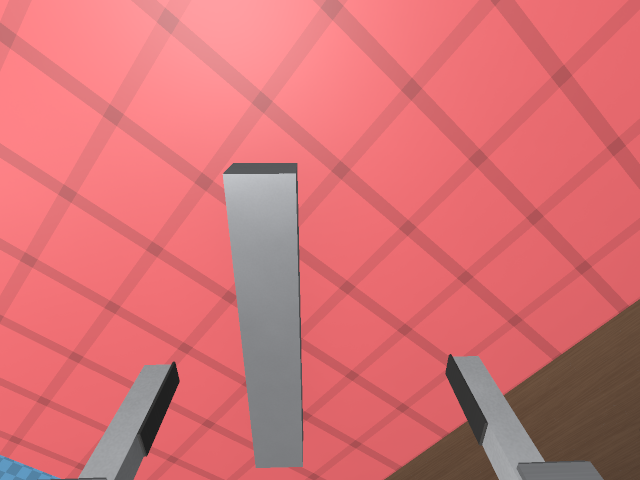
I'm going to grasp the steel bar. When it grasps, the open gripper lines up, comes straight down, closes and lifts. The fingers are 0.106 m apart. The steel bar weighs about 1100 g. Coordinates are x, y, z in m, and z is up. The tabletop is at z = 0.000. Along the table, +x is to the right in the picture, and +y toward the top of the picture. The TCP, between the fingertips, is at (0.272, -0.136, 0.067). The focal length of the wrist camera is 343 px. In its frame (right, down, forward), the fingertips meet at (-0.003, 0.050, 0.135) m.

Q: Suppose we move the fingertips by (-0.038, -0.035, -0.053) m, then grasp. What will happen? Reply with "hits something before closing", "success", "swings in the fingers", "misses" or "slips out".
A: success

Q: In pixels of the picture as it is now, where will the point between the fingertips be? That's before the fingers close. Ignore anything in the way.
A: (246, 346)
